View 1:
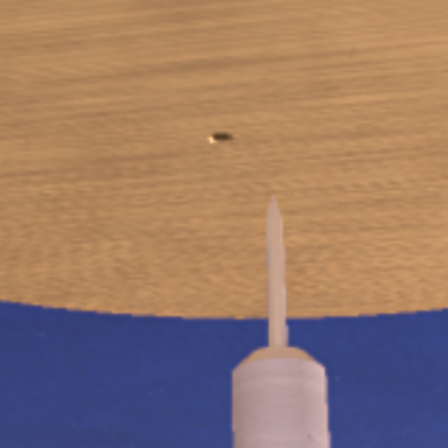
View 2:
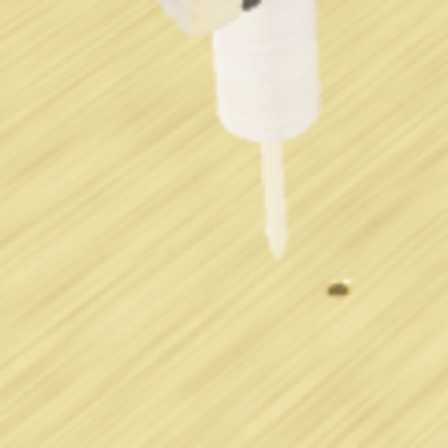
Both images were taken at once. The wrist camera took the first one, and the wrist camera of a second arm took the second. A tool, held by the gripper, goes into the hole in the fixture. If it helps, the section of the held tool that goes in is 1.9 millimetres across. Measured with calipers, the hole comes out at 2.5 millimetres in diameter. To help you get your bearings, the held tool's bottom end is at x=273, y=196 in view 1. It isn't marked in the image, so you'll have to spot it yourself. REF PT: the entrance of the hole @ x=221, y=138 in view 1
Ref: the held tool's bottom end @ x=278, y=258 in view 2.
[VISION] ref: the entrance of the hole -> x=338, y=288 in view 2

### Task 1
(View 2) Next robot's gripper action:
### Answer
Swing the tool's rear end 3° to the left and 6° further from the camera, pivoting on its leading end. Shift the tool 5.8 mm to the right and 1.9 mm further from the camera. Then push it straight in.
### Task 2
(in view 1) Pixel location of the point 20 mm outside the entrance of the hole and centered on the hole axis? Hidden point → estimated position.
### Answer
x=221, y=306
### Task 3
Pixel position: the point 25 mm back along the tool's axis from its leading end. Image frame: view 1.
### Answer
x=279, y=408
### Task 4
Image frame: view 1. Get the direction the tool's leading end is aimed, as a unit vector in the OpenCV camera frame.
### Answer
[-0.02, -0.91, 0.41]
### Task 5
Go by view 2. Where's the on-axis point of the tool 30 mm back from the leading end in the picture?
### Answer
x=264, y=39
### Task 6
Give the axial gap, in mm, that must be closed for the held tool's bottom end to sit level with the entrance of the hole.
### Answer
6.7 mm
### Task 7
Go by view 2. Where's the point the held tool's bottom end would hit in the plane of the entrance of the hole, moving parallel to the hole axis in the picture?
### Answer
x=285, y=307
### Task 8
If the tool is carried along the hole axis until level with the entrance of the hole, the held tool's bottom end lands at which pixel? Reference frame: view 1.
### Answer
x=272, y=143
